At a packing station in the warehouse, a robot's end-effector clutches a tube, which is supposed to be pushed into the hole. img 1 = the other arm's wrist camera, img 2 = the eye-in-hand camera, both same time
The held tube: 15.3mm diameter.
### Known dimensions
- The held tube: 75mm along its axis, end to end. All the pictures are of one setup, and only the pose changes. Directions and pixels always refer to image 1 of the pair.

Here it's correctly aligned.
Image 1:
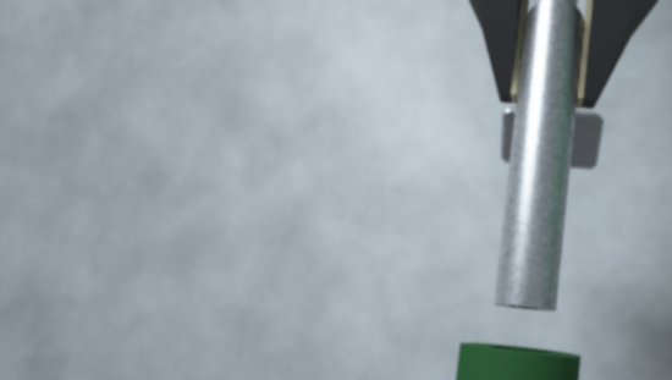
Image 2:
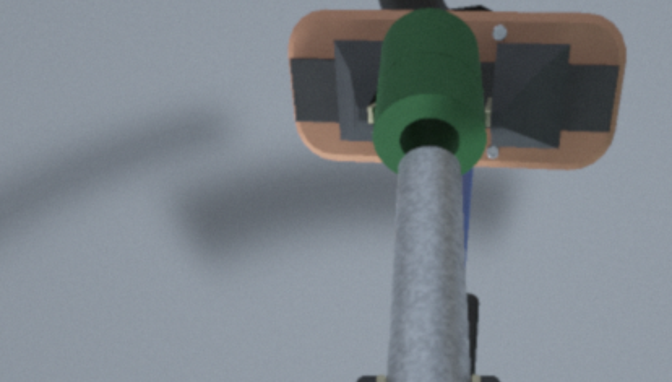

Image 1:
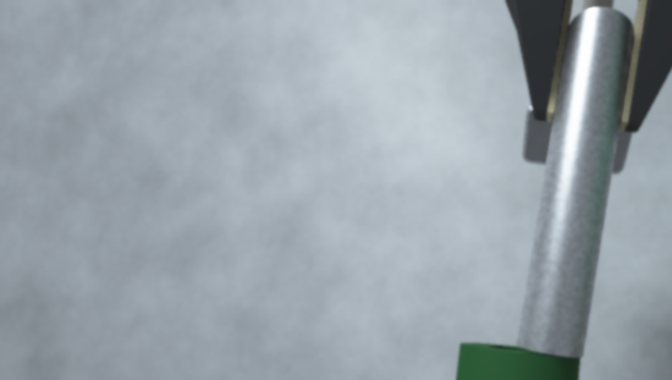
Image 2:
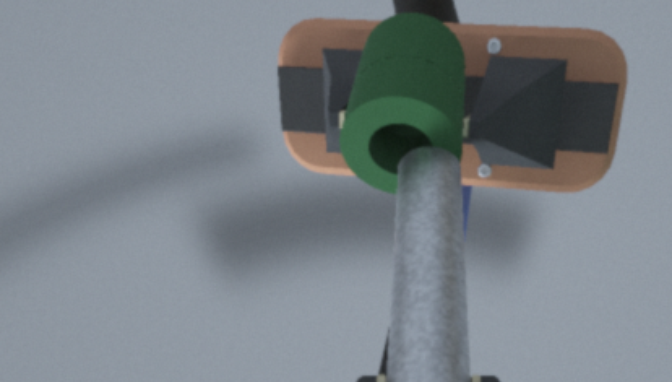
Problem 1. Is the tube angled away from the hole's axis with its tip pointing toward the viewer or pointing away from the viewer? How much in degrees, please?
3° away
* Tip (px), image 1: (549,350)
